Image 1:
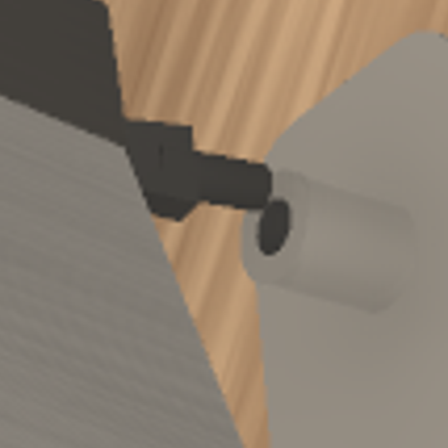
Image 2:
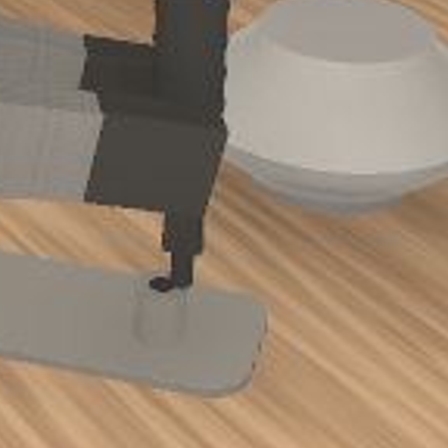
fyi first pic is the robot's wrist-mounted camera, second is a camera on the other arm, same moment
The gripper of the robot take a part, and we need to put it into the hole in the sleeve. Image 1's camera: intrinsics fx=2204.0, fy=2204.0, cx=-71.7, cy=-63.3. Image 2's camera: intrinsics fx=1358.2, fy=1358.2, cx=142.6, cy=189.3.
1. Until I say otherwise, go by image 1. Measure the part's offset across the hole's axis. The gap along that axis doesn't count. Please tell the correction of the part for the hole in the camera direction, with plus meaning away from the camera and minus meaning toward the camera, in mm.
-2.1 mm
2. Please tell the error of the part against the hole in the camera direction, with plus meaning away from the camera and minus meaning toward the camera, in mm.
+2.1 mm
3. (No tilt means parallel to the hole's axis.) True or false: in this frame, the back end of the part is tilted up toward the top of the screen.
False
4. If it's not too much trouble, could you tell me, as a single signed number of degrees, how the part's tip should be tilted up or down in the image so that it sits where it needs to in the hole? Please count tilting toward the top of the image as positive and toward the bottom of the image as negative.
-5°
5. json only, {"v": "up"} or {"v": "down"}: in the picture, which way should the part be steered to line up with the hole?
{"v": "down"}
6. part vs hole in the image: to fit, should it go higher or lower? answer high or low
low
